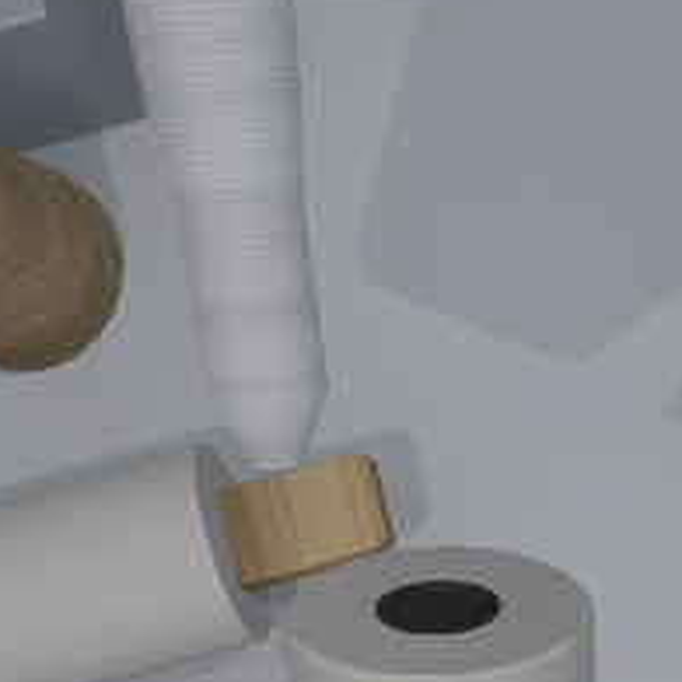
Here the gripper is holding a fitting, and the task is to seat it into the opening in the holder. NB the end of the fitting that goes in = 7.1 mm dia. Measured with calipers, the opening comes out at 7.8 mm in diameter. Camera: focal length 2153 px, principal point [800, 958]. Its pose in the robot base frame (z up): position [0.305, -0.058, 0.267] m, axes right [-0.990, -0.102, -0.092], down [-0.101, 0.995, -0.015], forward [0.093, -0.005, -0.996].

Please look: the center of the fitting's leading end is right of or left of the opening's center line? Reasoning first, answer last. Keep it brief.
Tip at [278, 464], opening at [438, 607]
Gap along the axis ≈ 9.0 mm
Pushed straight in, it lands at [294, 602]
Its miss has a component of 143.4 px left
Scale that way ≈ 16.38 px/mm
Offset = 143.4 / 16.38 = 8.8 mm
Answer: Left

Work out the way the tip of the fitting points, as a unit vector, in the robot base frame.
[-0.11, 0.91, -0.40]

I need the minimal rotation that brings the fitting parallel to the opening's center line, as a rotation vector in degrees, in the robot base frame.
[-11, -4, -5]

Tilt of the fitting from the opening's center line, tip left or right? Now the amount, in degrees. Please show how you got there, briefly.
Tip at [278, 464]
20 mm back along its center line: [226, 105]
If it were straight, that would be at [238, 115]
The difference has a component of 14.3 px left
At about 18.57 px/mm, that's 14.3 / 18.57 = 0.8 mm
Its rear end leans asin(0.8 / 20) = 2° that way, so its tip points right
Answer: 2 degrees right

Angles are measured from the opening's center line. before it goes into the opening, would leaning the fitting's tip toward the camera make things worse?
yes

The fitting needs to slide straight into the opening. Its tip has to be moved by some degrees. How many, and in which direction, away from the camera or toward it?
13 degrees, away from the camera.

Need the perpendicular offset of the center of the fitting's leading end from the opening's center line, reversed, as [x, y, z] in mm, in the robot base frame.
[-8.9, -0.6, -0.9]

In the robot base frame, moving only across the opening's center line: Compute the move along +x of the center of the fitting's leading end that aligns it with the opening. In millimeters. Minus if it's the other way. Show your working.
Move right ≈ 8.8 mm, along [-0.94, -0.19, -0.27]
Move farther from the camera ≈ -1.9 mm, along [0.33, -0.54, -0.77]
x: 8.8 × -0.94 + -1.9 × 0.33 = -8.9 mm
Answer: -8.9

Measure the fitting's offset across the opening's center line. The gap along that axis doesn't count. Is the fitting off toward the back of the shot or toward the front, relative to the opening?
Toward the back
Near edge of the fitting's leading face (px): [277, 468]
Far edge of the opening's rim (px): [434, 580]
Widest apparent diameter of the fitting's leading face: 49 px
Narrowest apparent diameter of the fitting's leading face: 8 px
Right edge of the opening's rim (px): [501, 603]
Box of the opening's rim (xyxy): [374, 580, 501, 635]
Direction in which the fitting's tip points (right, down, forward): [0.05, 0.92, 0.39]
